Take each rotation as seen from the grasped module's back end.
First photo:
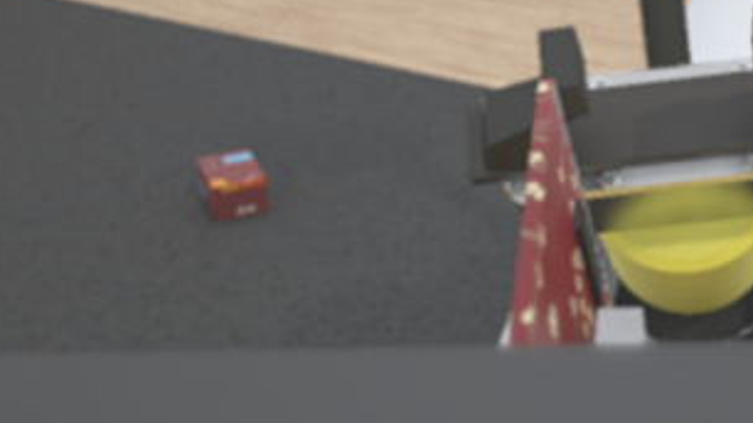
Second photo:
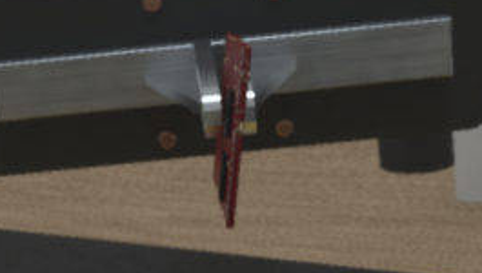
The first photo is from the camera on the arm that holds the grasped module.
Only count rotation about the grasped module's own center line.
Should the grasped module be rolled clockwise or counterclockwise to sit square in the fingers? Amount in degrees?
Clockwise, 11 degrees

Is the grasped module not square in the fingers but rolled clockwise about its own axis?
No

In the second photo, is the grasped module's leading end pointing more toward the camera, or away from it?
Toward
